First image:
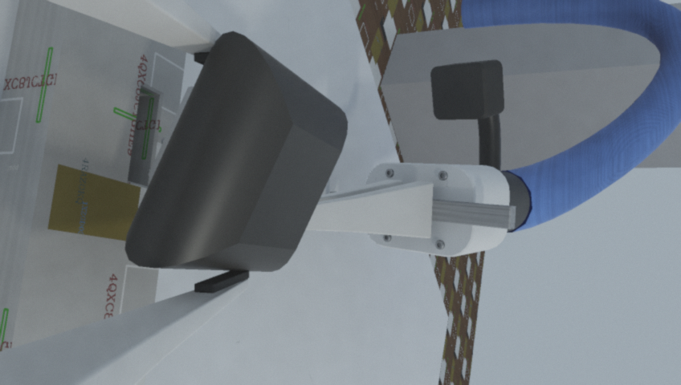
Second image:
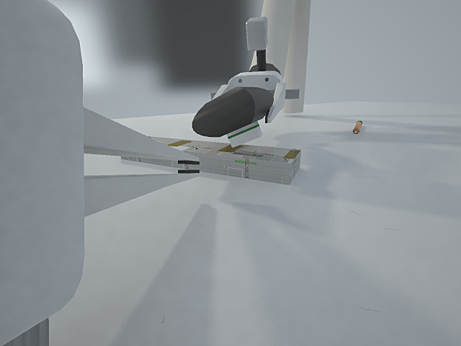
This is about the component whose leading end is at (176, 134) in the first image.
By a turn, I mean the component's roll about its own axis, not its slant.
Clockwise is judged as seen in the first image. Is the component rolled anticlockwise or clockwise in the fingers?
clockwise
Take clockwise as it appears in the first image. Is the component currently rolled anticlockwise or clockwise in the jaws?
clockwise
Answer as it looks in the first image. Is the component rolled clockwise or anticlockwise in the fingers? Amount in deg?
clockwise, 10°
